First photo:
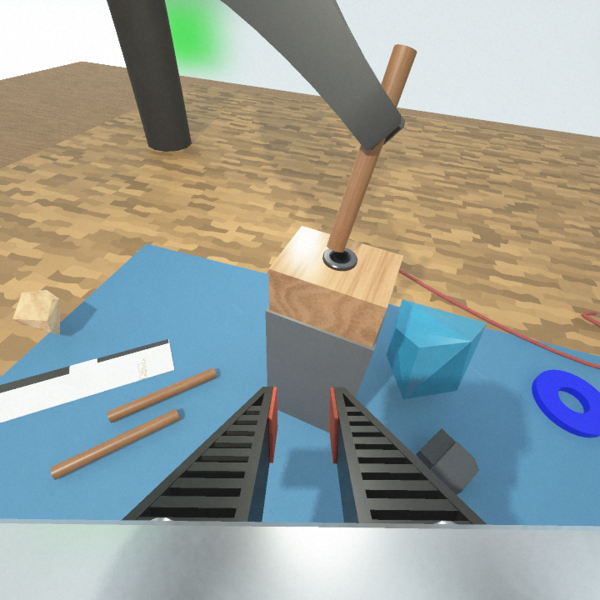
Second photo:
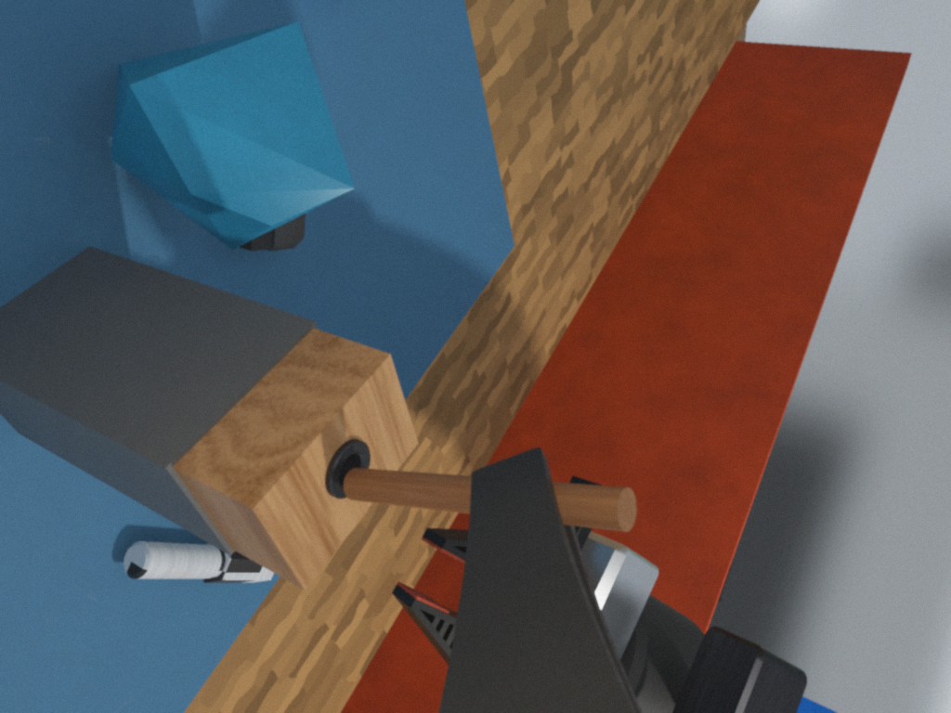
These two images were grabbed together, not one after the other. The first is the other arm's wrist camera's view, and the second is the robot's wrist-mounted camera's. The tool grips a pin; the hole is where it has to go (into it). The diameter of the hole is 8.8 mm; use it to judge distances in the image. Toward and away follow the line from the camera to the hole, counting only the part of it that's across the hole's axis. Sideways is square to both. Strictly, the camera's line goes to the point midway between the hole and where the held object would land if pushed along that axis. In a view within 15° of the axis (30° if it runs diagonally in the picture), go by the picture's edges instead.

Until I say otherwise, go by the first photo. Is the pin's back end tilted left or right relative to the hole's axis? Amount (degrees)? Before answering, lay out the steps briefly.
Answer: Tip at (335, 248)
50 mm back along its center line: (378, 126)
If it were straight, that would be at (356, 128)
The difference has a component of 21.9 px right
At about 2.84 px/mm, that's 21.9 / 2.84 = 7.7 mm
Its back end leans asin(7.7 / 50) = 9° that way, so its tip points left
Answer: 9° right
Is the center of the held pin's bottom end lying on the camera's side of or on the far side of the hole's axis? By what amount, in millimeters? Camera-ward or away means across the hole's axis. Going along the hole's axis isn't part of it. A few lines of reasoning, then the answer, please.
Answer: The first photo: tip at (335, 248), hole at (340, 256)
The second photo: tip at (355, 484), hole at (352, 470)
Let g be the gap along the axis, d the offset away from the first photo's camera, and s the offset to the right in the first photo
s ≈ -2.9 mm
In the first photo it looks 3.1 mm out along the axis: 0.79 g + 0.61 d + 0.01 s = 3.1
In the second photo it looks 2.3 mm out along the axis: 0.84 g - 0.52 d + 0.13 s = 2.3
Solving: g = 3.5 mm, d = 0.6 mm
Answer: 0.6 mm to the far side
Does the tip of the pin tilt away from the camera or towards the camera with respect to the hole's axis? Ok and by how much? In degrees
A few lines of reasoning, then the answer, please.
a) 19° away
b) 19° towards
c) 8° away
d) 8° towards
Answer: If it were straight, the pin would be seen about 54° from end-on
It's seen about 73° from end-on
Its back end leans 73 - 54 = 19° away from the camera, so its tip points towards the camera
Answer: b
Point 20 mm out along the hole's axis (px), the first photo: (347, 218)
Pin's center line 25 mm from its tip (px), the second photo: (430, 491)
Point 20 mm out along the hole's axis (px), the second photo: (415, 498)
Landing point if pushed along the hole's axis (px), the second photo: (344, 479)
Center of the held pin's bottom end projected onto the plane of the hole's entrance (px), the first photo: (334, 254)
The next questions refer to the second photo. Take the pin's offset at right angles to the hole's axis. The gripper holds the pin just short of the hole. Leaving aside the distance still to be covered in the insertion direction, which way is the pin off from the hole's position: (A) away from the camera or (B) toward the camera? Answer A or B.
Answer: B
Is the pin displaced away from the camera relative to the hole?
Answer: No
